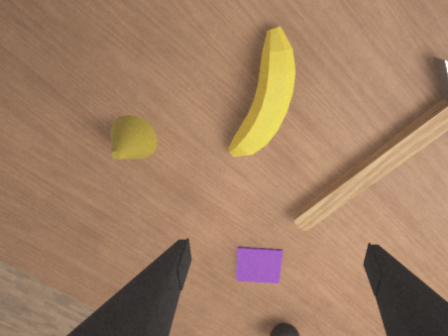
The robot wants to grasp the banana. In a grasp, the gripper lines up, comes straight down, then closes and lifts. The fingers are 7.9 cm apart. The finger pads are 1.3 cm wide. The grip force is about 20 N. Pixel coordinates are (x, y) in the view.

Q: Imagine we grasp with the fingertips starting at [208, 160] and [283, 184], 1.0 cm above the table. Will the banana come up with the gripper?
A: No
